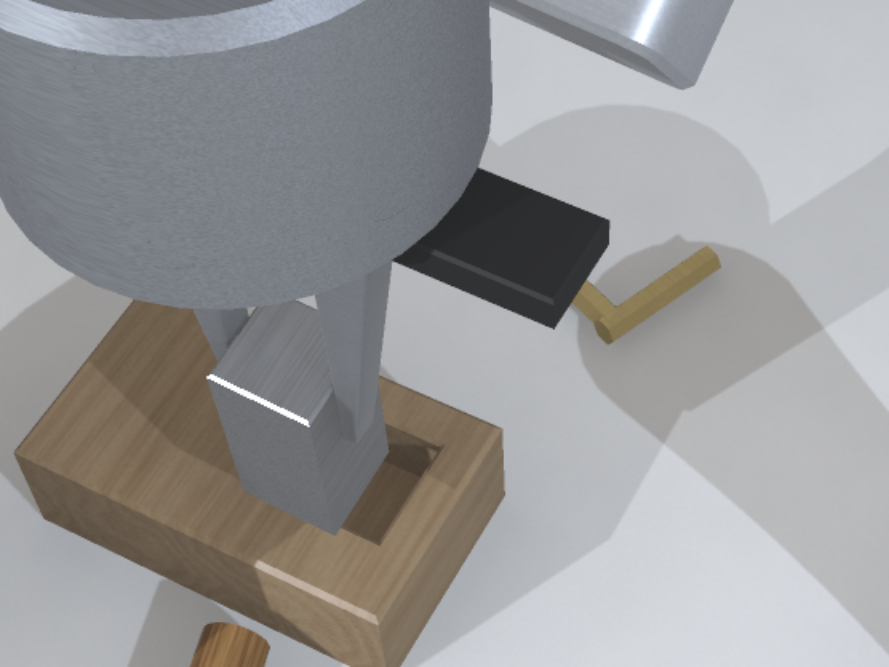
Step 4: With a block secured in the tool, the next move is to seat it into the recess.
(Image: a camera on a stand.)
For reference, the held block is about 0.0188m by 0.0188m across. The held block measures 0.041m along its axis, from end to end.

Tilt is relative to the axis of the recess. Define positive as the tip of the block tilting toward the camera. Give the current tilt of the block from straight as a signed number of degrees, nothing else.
-5
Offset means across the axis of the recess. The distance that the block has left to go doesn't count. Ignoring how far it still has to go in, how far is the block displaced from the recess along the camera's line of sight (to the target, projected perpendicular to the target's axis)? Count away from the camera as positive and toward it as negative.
-7.7 mm
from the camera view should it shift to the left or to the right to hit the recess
to the right
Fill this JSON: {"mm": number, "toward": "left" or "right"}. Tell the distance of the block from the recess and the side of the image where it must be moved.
{"mm": 7.0, "toward": "right"}
